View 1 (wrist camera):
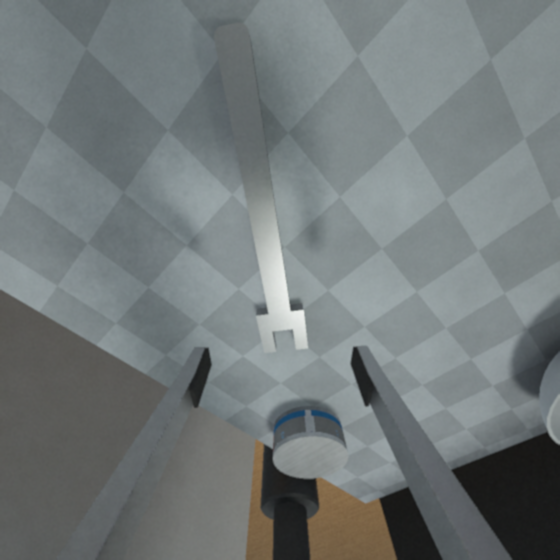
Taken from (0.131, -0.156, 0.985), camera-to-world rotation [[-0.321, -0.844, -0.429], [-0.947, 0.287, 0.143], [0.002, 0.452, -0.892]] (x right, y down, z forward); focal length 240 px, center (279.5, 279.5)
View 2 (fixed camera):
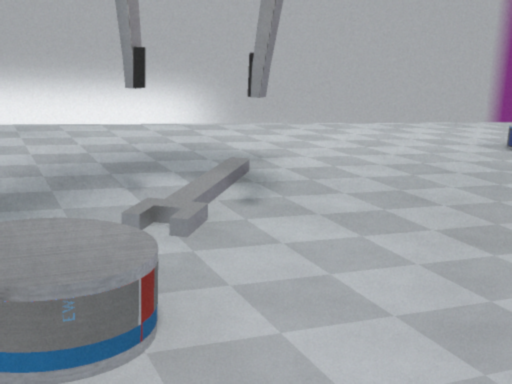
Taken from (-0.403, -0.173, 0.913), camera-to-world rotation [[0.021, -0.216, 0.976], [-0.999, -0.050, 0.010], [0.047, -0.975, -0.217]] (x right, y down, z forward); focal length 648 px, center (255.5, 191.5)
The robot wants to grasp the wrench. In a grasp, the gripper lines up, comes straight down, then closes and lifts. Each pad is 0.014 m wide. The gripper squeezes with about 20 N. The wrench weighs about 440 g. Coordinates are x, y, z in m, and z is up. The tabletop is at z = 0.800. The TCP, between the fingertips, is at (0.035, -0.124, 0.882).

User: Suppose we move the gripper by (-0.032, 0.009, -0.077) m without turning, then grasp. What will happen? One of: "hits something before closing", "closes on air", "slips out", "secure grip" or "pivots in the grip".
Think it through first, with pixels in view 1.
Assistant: Open fingertips: (238, 322) and (326, 321)
Their height above the table: 0.005 m
Way in: clear.
The fingers overlap it by 0.006 m from their tips.
Width at the pads: 0.043 m
Once gripped, the pads press on it about 10° from head-on.
Weight: about 440 g
Center of mass: (268, 245), 0.076 m horizontally from the middle of where it's gripped
That's more twist than the pads can resist.
Answer: pivots in the grip
